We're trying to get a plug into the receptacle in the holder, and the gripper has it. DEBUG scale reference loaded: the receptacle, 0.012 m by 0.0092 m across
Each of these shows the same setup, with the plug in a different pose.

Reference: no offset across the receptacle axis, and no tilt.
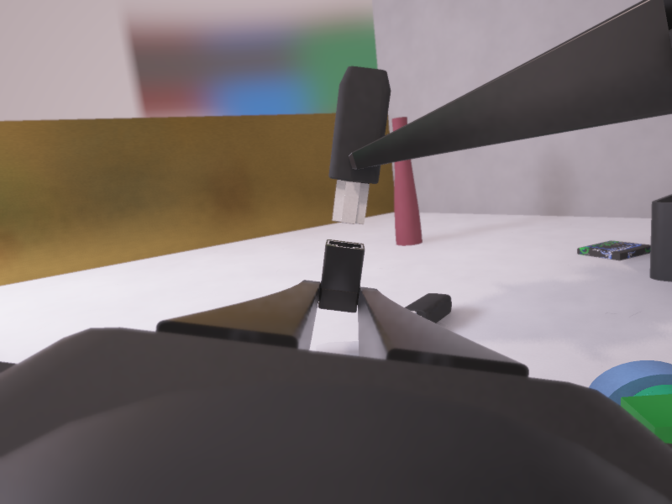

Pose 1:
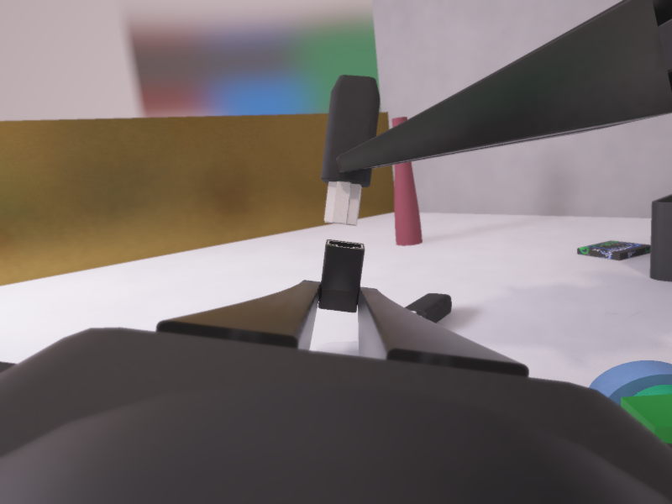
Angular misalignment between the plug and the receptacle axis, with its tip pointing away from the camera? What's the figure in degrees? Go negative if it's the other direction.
-10
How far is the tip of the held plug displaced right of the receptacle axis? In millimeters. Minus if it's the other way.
-2.6
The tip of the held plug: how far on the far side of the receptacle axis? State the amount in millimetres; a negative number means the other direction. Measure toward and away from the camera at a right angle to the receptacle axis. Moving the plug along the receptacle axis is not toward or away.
+0.1

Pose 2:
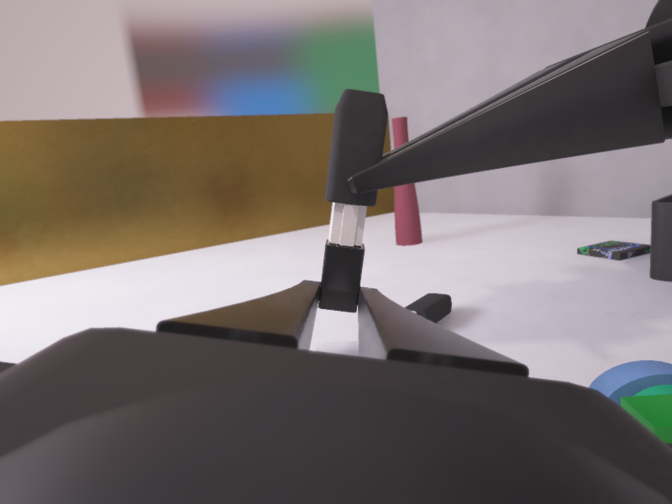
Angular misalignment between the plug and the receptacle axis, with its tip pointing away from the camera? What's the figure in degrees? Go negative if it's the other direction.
0
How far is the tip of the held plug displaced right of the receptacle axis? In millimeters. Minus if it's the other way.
-0.2
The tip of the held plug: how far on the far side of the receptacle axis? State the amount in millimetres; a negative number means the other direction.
-2.2

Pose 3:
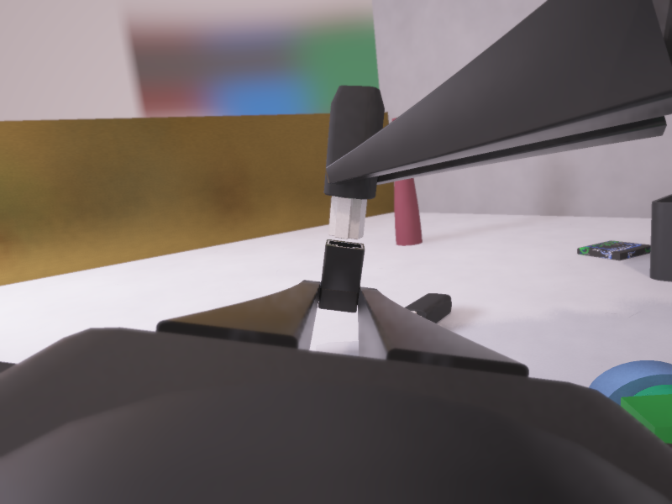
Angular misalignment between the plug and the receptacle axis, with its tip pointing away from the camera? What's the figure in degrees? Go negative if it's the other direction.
+1
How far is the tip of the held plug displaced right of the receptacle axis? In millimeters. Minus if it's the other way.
-0.1
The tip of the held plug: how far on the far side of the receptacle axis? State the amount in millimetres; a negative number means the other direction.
+1.6

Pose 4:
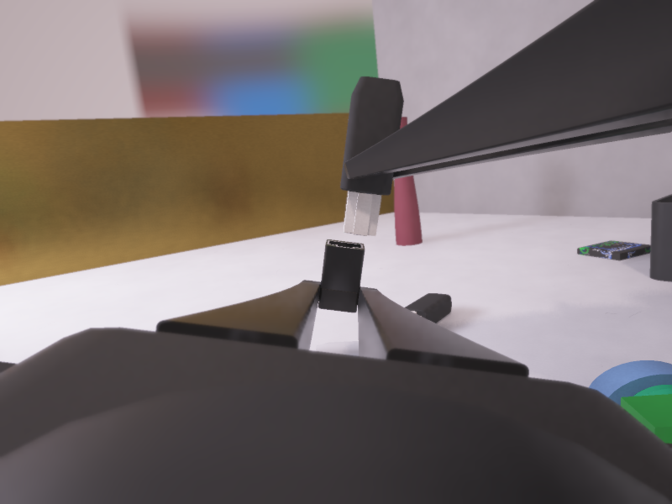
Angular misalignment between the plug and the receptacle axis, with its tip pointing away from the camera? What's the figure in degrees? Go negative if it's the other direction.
0
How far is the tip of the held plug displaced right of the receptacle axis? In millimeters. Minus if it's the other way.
+4.6
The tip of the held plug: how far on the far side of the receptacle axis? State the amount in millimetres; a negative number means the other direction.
-2.8

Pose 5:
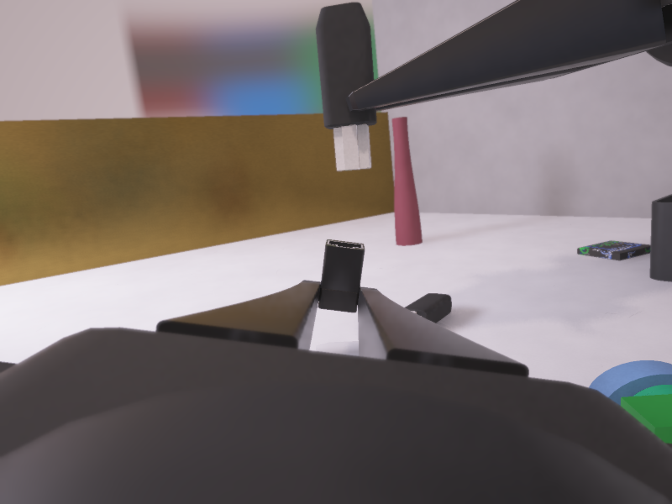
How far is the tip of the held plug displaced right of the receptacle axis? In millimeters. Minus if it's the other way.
-0.1
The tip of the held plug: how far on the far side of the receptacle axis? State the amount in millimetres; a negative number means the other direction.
-1.5

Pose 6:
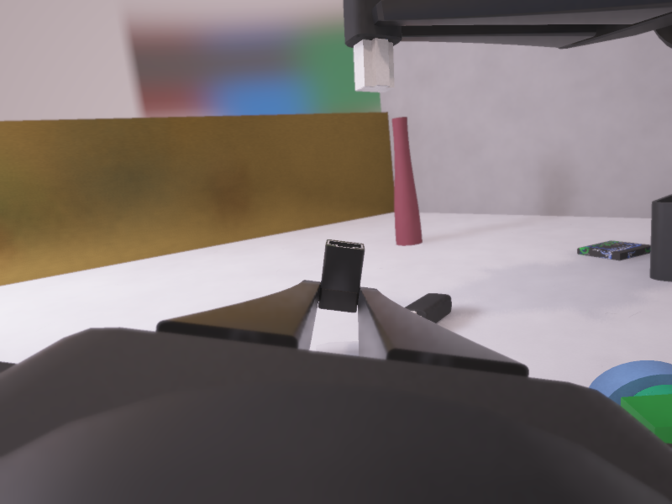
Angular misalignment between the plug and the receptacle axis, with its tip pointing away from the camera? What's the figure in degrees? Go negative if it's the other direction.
-2
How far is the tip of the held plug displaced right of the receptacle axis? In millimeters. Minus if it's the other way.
+3.5
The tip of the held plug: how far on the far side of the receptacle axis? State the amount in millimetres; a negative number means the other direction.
-2.3
